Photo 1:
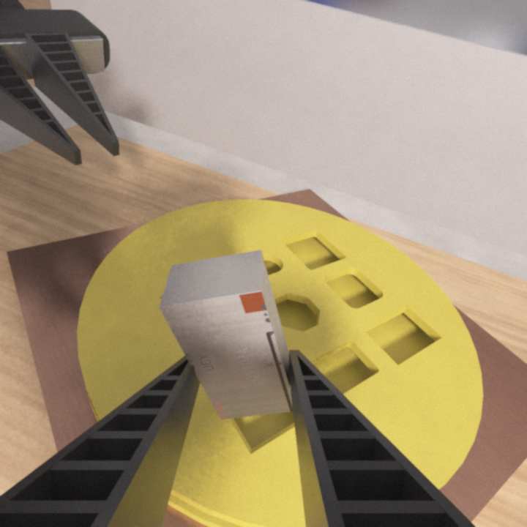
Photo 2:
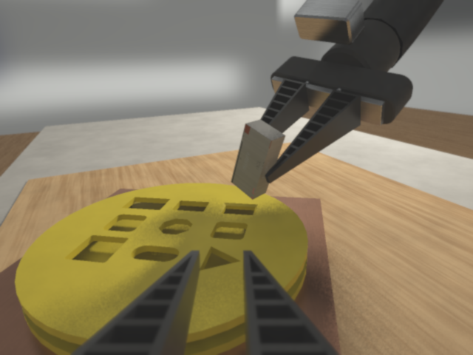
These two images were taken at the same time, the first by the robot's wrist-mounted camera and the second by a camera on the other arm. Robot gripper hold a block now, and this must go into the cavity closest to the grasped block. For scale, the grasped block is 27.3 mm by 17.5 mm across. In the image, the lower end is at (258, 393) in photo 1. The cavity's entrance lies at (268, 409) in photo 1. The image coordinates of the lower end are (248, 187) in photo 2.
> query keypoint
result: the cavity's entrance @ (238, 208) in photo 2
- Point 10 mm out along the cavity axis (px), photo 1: (272, 397)
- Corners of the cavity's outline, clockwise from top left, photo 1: (228, 406), (282, 378), (307, 412), (252, 446)
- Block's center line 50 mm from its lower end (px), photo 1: (221, 298)
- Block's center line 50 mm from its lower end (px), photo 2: (262, 138)
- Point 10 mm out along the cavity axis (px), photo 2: (238, 198)
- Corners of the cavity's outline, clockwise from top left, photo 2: (225, 203), (255, 205), (252, 214), (221, 212)
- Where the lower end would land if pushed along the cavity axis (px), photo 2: (248, 209)
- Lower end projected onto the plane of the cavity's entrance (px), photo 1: (250, 420)
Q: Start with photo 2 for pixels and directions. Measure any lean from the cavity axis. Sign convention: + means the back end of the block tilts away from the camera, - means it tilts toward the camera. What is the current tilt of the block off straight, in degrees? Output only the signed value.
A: -16.8
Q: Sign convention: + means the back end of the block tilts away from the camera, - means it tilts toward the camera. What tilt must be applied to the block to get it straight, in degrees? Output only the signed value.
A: +16.8
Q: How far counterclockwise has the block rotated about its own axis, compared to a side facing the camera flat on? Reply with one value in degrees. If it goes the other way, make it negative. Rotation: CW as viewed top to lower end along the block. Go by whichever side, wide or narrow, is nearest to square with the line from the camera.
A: -33.9
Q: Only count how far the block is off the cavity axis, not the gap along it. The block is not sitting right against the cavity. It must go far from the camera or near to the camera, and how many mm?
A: Far from the camera, by 2 mm.
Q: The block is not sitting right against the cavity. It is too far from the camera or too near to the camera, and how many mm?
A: Too near to the camera, by 2 mm.
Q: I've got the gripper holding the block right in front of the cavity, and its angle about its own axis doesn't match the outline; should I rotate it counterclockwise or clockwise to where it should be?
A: Rotate it 33.2° counterclockwise.
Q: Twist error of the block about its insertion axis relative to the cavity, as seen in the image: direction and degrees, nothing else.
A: clockwise 33.2°
